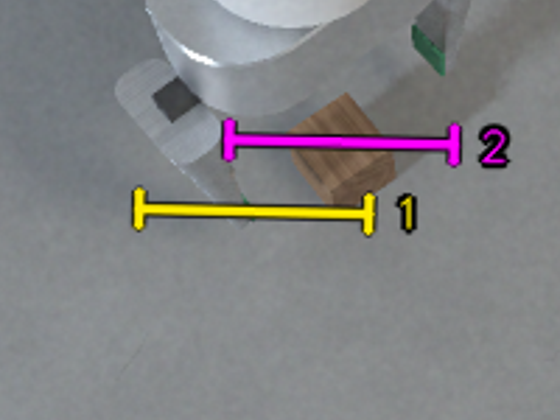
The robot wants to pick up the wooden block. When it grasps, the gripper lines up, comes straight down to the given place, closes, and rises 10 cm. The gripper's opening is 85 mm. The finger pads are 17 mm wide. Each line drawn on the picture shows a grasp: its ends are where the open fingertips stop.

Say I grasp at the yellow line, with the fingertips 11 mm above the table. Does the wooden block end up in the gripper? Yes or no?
No
